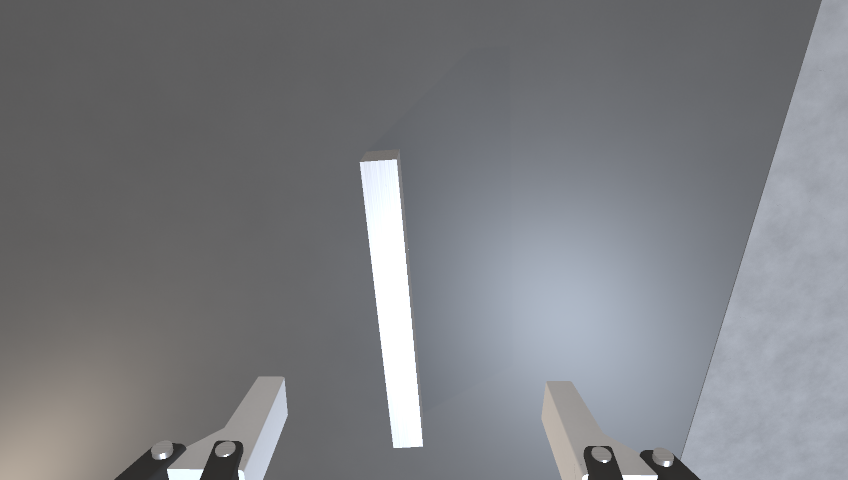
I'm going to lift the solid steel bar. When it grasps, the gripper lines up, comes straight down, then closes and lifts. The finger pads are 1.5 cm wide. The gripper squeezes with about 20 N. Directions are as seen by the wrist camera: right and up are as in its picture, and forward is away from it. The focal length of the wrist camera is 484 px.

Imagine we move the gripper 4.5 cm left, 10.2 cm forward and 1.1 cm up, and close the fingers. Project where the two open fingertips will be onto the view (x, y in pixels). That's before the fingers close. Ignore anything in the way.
(255, 312) and (409, 314)

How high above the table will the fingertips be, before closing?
1.0 cm

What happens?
A finger hits the solid steel bar on the way in.

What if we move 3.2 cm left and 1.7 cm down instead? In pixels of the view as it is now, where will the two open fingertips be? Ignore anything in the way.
(183, 452) and (441, 456)
